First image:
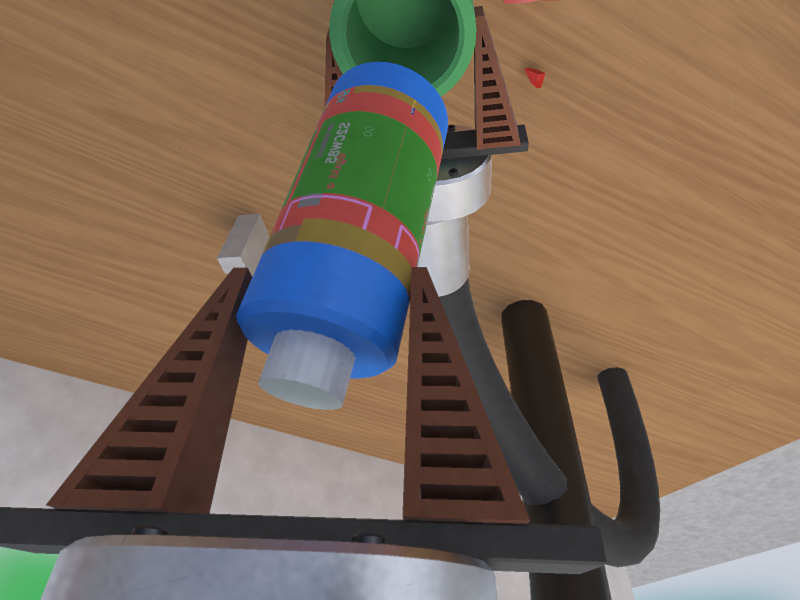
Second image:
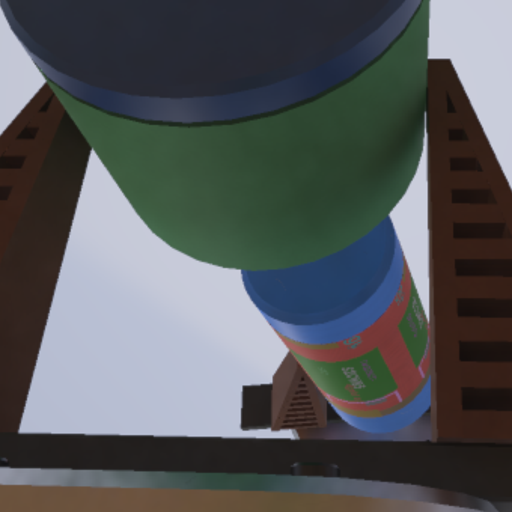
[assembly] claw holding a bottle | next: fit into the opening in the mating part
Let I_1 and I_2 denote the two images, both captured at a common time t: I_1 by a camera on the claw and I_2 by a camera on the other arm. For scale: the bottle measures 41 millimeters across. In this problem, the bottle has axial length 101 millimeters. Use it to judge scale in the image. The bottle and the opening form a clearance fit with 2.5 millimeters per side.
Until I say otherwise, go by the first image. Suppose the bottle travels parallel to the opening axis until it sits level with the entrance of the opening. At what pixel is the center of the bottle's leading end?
[396, 44]

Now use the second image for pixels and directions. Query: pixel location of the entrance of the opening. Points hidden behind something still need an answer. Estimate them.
[273, 128]

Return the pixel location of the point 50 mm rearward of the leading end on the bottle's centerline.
[358, 326]

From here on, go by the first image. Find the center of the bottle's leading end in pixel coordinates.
[389, 115]

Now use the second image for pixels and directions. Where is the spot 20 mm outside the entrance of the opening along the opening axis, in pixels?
[287, 179]

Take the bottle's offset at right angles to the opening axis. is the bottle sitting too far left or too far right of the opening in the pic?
too far right

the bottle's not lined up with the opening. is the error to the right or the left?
to the right

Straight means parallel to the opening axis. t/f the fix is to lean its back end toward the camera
false

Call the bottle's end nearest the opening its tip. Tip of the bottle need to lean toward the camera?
Yes

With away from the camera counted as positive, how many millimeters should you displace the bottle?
2.2 mm

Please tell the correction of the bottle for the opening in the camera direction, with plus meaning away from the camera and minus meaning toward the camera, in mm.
+2.2 mm

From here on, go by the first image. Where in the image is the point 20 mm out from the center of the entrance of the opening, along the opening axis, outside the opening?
[400, 64]

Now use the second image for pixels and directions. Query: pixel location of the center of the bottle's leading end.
[314, 244]

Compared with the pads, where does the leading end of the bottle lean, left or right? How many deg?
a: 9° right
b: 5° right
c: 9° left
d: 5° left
c

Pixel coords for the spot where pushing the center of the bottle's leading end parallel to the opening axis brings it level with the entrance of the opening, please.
[287, 133]

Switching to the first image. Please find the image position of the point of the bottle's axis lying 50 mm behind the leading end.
[353, 228]

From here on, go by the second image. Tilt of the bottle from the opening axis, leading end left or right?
left

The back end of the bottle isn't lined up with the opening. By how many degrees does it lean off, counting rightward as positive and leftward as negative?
+8°

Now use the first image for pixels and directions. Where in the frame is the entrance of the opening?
[402, 40]
